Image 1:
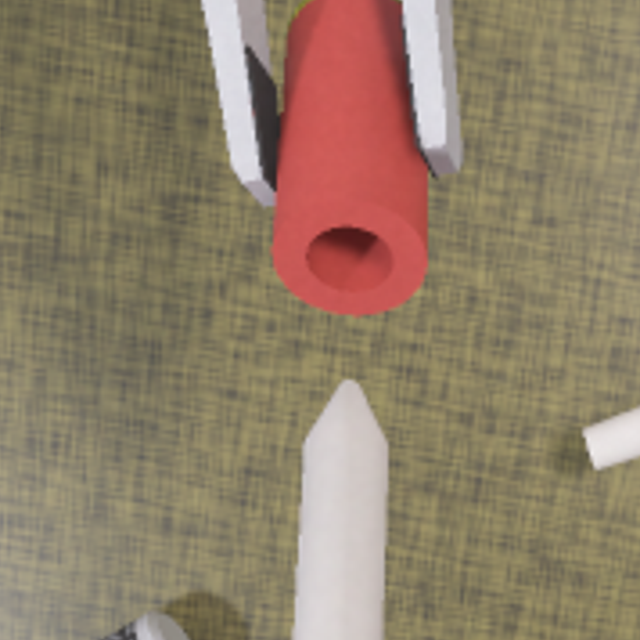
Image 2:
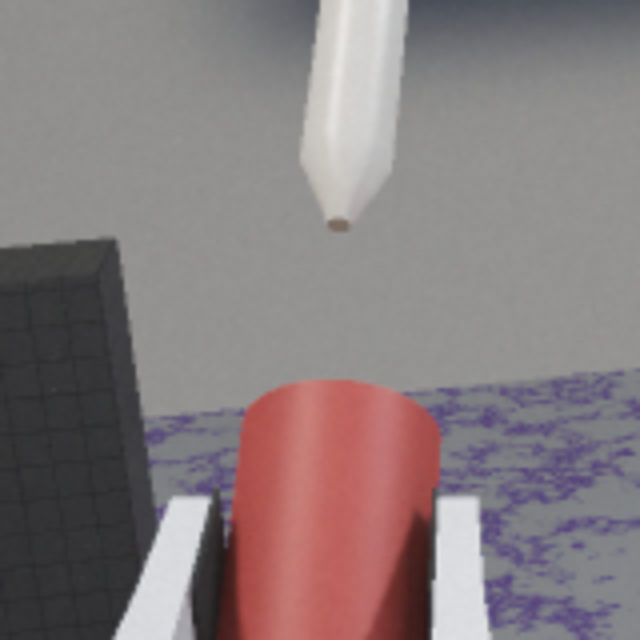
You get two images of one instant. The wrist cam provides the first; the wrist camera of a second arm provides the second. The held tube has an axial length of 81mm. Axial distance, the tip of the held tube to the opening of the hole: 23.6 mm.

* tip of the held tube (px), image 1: [349, 387]
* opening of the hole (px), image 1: [350, 260]
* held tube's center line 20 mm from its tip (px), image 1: [343, 528]
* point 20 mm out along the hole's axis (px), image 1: [345, 384]
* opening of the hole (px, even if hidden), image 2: [341, 435]
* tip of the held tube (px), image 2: [339, 225]
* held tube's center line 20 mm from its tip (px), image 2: [355, 85]
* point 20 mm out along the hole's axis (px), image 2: [355, 274]
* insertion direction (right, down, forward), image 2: [-0.03, 0.87, -0.49]
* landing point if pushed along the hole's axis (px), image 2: [321, 415]
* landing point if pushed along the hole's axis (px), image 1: [355, 237]

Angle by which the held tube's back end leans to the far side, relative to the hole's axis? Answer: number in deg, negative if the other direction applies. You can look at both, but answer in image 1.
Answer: +1

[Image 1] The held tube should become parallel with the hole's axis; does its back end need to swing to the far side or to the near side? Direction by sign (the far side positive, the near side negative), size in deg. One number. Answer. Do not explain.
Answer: -1

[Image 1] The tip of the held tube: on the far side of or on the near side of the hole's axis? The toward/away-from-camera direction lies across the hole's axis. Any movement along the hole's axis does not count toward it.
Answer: near side

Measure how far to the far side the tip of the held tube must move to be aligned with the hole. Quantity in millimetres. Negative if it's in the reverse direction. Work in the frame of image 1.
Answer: +4.0

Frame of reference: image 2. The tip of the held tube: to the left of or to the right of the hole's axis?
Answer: left
